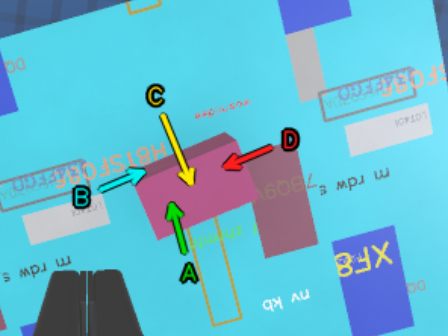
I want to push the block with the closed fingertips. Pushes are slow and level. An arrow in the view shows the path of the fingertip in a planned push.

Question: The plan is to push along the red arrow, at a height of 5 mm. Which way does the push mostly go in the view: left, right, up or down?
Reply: left

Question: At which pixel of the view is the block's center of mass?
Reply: [192, 184]

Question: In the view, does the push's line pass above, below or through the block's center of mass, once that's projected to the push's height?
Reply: Through it

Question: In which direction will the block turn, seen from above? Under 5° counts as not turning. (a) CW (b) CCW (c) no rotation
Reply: c
